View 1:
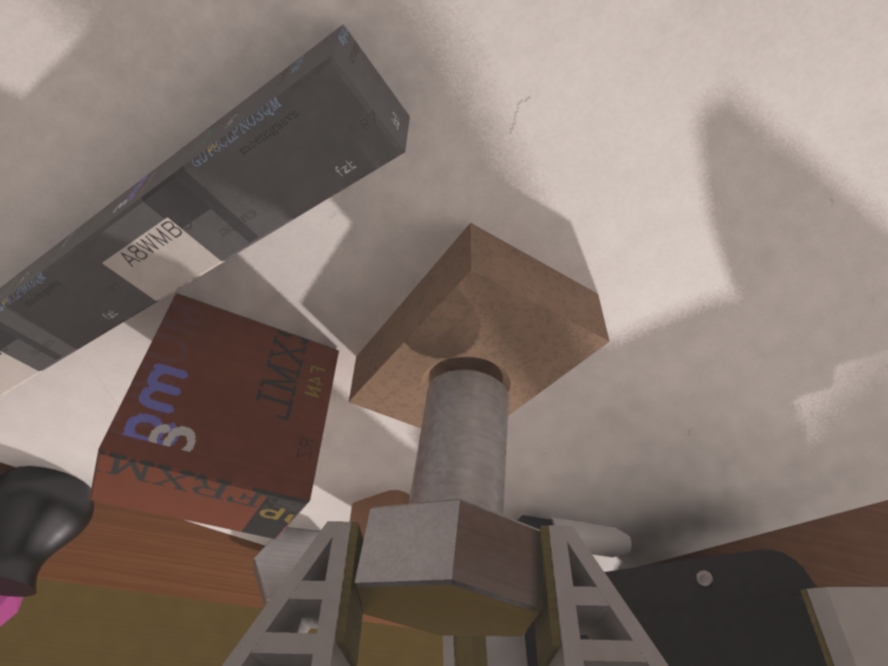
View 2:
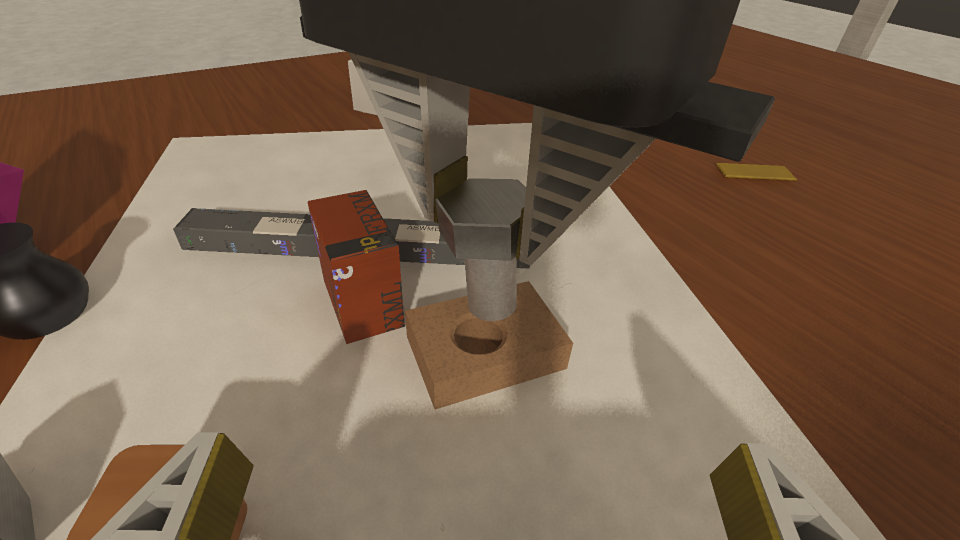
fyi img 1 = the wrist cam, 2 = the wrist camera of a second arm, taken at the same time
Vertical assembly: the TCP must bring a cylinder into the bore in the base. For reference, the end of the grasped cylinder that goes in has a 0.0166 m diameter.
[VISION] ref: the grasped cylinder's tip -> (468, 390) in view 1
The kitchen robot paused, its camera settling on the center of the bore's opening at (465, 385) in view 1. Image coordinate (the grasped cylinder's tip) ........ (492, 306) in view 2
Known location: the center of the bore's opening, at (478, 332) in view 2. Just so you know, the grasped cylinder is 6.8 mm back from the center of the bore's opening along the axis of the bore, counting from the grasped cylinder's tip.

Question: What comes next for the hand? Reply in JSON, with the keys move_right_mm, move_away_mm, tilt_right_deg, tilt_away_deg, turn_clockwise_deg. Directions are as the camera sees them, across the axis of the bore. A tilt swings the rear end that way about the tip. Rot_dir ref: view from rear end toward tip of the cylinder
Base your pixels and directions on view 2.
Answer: {"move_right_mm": -4.1, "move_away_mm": -6.1, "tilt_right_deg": 5, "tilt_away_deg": -2, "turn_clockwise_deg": 0}
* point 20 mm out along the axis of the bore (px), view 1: (466, 467)
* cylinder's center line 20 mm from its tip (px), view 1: (458, 482)
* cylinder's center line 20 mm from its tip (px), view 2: (490, 259)
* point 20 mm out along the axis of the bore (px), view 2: (481, 289)
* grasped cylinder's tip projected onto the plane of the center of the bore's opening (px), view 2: (491, 320)
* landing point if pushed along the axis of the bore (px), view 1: (468, 364)
